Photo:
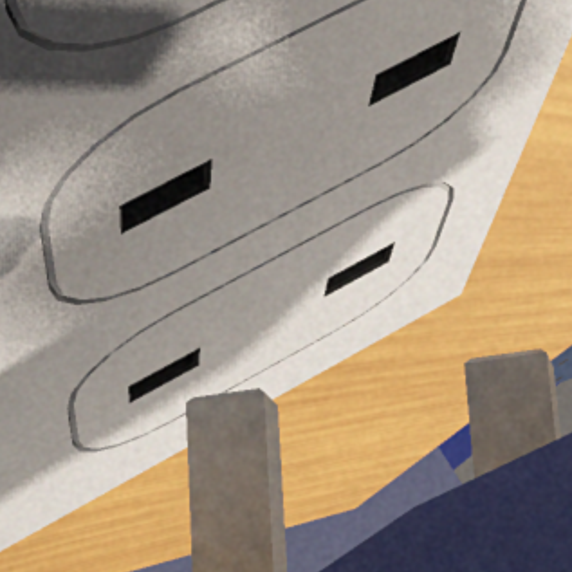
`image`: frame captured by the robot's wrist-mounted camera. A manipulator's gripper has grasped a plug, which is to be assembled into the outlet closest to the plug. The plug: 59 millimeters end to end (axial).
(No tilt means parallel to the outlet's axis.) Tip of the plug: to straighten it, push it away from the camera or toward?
Toward
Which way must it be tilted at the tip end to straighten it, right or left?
left
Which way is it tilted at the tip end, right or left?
right
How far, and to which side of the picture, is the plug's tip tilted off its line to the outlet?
27° to the right
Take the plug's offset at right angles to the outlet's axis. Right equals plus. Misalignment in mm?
-5.4 mm
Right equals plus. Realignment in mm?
5.4 mm
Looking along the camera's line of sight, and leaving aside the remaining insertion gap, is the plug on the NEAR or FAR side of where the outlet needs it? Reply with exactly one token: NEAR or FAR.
FAR
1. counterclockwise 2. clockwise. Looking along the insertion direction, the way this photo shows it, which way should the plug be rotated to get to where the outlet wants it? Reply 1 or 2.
2
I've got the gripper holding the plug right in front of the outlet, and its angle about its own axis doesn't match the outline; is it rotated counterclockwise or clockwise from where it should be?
It's rotated 19° counterclockwise from where it should be.
